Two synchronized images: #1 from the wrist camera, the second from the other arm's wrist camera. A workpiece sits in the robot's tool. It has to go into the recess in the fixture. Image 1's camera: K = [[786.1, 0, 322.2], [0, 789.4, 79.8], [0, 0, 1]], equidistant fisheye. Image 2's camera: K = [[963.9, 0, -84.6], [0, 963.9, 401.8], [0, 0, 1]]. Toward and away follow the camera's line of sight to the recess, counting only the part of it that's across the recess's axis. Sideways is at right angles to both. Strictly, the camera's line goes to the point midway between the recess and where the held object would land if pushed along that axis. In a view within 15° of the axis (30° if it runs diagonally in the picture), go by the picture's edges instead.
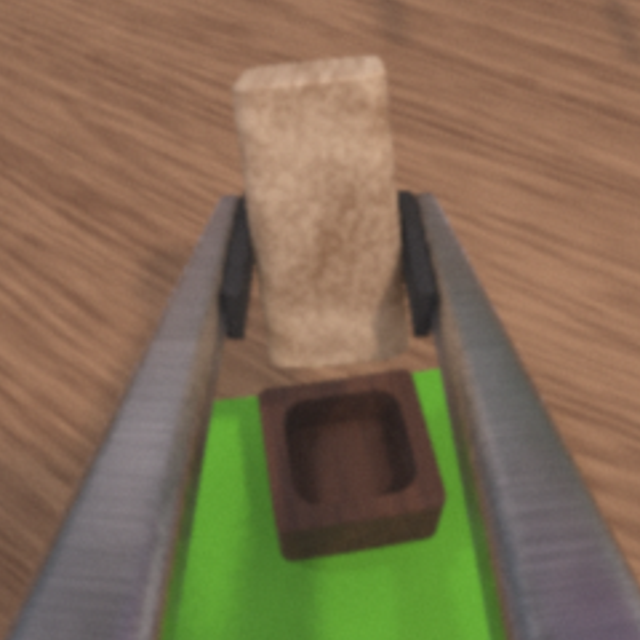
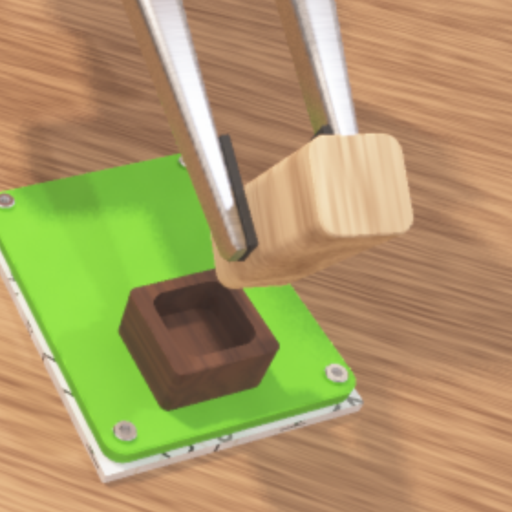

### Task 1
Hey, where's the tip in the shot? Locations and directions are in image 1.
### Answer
(339, 333)

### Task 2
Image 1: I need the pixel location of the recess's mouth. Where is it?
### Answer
(348, 445)

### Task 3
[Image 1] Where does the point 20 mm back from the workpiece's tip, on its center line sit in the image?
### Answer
(324, 200)

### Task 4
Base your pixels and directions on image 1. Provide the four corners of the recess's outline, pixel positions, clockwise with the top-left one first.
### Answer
(279, 403), (395, 386), (422, 488), (296, 508)

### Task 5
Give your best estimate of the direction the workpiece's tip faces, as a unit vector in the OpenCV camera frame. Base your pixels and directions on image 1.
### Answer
[0.11, 0.98, 0.15]

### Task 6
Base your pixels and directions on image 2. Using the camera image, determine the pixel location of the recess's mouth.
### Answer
(204, 317)

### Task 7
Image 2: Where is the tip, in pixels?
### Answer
(251, 244)

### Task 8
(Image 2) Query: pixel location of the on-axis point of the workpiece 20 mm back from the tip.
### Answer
(305, 215)

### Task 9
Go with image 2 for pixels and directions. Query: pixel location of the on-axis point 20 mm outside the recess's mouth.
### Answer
(228, 261)

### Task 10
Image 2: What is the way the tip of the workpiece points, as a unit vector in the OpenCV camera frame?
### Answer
[-0.19, 0.13, 0.97]

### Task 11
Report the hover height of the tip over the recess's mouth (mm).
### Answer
28.7

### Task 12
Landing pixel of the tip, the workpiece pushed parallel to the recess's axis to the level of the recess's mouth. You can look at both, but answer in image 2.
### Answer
(214, 327)

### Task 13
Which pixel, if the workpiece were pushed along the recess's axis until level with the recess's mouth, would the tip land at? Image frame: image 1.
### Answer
(339, 429)

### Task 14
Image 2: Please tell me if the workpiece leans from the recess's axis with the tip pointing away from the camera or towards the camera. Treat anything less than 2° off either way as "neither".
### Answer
away

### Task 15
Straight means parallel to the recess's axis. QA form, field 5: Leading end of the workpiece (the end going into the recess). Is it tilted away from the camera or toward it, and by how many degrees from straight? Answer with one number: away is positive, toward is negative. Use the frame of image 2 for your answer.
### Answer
20°

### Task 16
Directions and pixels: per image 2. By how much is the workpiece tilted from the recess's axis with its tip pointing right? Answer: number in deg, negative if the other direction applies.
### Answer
-20

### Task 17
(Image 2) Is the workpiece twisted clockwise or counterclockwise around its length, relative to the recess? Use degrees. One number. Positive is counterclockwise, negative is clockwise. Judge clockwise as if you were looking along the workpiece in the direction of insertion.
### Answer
-9

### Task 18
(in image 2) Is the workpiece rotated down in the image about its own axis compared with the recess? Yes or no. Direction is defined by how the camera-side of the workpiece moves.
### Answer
no

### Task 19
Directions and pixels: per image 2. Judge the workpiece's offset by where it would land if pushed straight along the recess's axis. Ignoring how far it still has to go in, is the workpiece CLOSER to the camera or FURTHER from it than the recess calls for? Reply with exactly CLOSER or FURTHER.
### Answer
CLOSER

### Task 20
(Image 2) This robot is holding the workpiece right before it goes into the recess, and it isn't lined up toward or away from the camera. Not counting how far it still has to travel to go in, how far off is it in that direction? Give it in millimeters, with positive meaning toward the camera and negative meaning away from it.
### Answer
+1.7 mm
